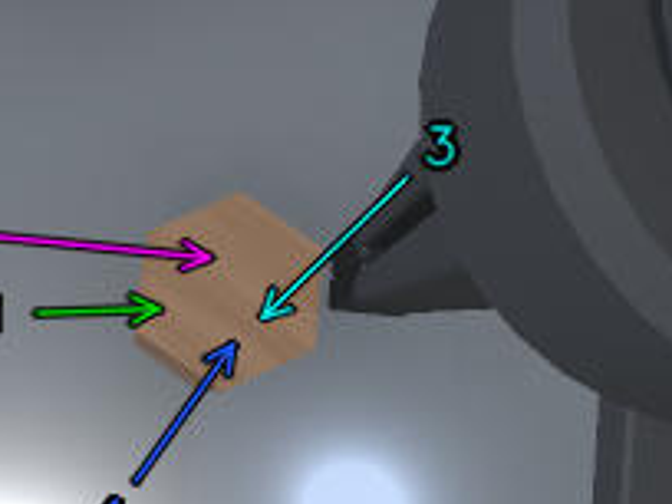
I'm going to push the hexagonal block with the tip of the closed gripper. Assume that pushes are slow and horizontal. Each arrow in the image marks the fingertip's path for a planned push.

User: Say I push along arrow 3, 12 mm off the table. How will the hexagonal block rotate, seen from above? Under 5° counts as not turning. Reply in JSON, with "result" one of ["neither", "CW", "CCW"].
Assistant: {"result": "CW"}
